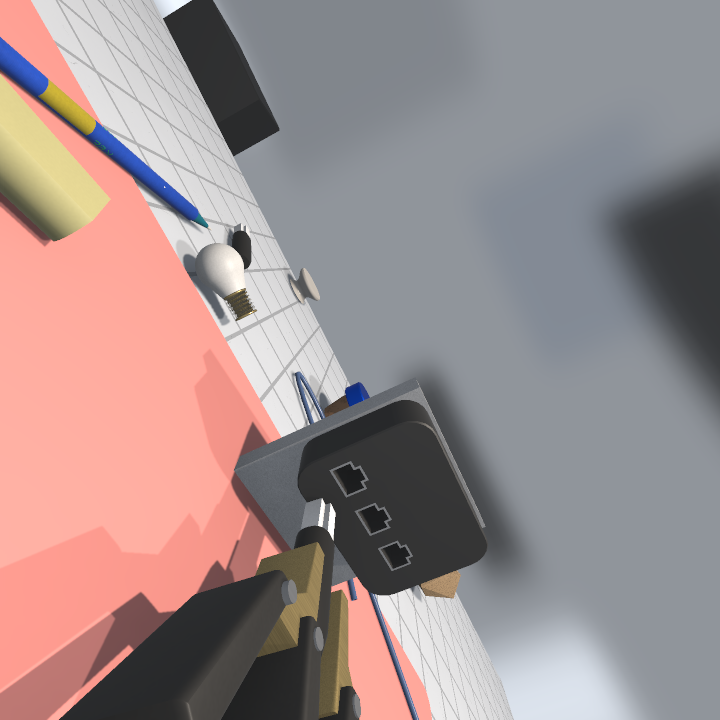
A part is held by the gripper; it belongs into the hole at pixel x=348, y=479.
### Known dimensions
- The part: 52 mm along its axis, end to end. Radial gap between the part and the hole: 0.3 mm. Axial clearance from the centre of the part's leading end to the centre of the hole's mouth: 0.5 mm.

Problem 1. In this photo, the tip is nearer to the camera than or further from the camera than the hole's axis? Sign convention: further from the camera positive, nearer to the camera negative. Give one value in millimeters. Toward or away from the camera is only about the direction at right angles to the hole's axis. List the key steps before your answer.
Tip at (319, 511), hole at (348, 479)
Gap along the axis ≈ 0.5 mm
Pushed straight in, it lands at (319, 510)
Its miss has a component of 32.0 px further from the camera
Scale that way ≈ 2.15 px/mm
Offset = 32.0 / 2.15 = 14.9 mm
Answer: 14.9
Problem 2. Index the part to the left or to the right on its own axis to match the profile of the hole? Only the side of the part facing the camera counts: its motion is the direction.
Left
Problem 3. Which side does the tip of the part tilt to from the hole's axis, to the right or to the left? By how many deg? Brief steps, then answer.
Tip at (319, 511)
10 mm back along its center line: (317, 530)
If it were straight, that would be at (318, 531)
The difference has a component of 1.0 px to the left
At about 2.79 px/mm, that's 1.0 / 2.79 = 0.4 mm
Its rear end leans asin(0.4 / 10) = 2° that way, so its tip points to the right
Answer: Right, 2°
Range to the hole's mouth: 15.2 cm
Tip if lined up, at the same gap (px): (348, 480)
